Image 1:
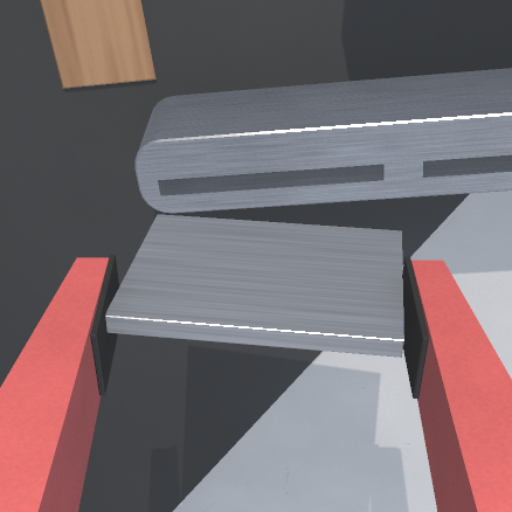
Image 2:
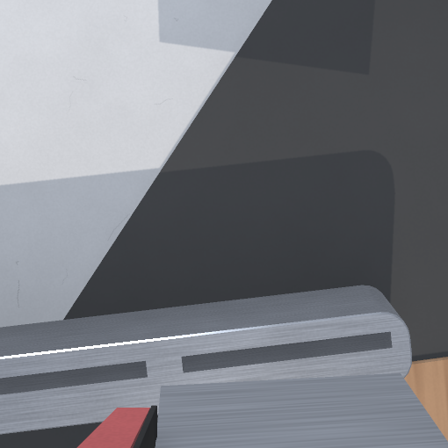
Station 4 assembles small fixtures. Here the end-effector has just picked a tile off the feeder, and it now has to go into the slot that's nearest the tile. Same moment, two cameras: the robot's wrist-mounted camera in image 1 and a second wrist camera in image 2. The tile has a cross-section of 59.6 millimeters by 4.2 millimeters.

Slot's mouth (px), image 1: (270, 180)
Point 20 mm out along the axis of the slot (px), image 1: (267, 218)
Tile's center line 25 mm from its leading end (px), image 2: (300, 445)
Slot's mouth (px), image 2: (287, 352)
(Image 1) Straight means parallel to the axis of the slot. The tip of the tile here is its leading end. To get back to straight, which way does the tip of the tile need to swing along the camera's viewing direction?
Toward the camera
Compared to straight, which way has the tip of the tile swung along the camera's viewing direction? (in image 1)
Away from the camera
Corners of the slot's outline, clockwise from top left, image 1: (157, 180), (383, 164), (384, 180), (160, 195)
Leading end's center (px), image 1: (277, 229)
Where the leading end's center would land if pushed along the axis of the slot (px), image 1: (280, 182)
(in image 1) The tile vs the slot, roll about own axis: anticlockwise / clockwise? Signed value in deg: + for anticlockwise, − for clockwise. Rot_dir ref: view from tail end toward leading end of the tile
-6
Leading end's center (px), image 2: (283, 387)
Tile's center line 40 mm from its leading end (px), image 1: (256, 317)
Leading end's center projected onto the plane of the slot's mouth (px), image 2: (277, 350)
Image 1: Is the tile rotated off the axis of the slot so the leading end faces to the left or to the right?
Right
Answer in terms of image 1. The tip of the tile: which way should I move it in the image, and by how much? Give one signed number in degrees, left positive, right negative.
5°
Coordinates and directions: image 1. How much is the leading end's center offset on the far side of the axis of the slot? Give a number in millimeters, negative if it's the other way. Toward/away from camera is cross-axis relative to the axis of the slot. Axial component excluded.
0
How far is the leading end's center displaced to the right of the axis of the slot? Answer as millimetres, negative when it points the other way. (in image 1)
+3
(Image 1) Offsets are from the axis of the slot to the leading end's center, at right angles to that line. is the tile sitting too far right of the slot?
yes
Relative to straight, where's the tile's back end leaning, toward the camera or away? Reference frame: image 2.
It's leaning away from the camera.
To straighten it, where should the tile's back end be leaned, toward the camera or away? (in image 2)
It should be leaned toward the camera.
